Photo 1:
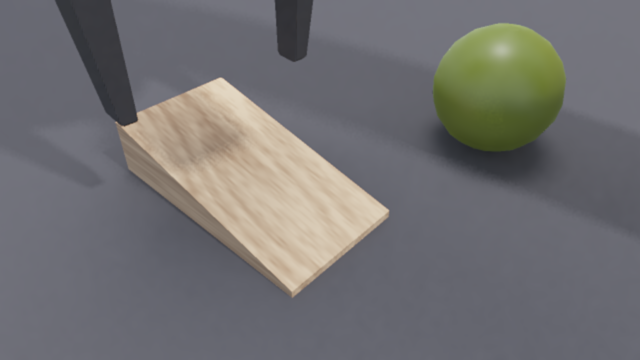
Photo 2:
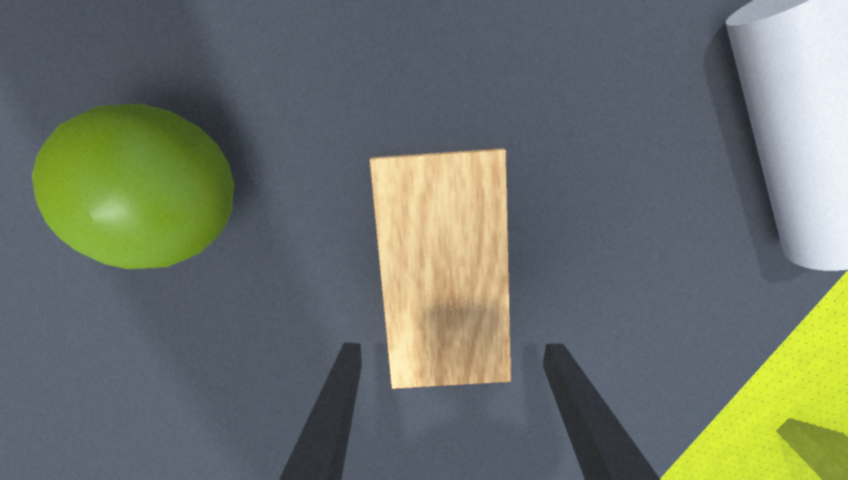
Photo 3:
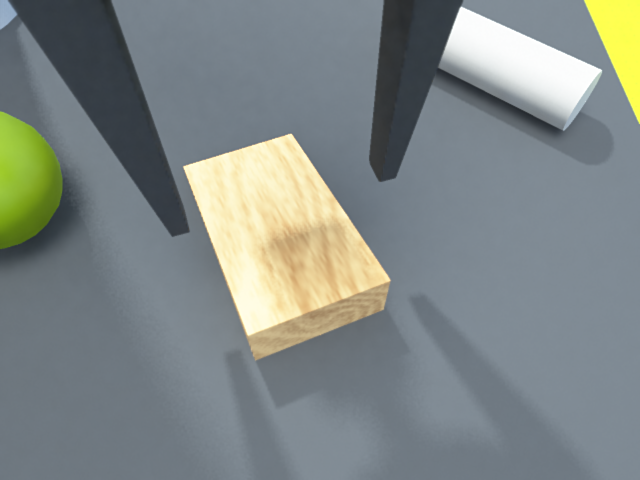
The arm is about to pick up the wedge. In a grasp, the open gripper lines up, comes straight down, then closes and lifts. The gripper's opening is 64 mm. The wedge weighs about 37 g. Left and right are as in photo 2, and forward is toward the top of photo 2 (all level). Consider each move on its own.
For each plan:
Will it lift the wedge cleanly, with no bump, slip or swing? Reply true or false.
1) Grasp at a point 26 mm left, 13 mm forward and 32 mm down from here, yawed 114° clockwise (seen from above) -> false
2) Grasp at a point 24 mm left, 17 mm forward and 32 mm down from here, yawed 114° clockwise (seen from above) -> false
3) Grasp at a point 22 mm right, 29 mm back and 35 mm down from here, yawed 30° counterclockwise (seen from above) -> false
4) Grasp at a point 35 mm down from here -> true
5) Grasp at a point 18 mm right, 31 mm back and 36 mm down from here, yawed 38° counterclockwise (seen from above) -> false
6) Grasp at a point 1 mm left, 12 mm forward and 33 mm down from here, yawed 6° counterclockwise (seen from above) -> true
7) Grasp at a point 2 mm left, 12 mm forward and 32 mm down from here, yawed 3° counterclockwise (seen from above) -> true
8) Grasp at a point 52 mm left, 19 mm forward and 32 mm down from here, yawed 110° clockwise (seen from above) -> false
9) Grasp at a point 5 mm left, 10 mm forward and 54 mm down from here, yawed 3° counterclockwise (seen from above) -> false
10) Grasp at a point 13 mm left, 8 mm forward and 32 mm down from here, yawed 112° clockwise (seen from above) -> false
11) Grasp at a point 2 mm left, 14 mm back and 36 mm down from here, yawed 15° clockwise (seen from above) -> true
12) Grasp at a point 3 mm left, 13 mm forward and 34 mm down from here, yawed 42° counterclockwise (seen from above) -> false
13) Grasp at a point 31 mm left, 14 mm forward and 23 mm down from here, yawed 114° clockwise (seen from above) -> false
